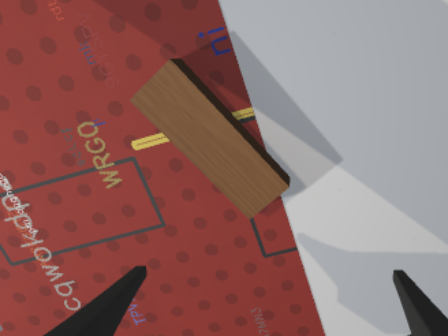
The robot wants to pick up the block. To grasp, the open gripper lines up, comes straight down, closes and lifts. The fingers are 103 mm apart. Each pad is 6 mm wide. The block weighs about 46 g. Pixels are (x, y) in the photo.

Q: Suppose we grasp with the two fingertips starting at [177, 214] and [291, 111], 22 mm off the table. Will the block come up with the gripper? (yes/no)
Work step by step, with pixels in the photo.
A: Way in: clear.
Between the pads: nothing. They close 2 mm short of it.
Answer: no
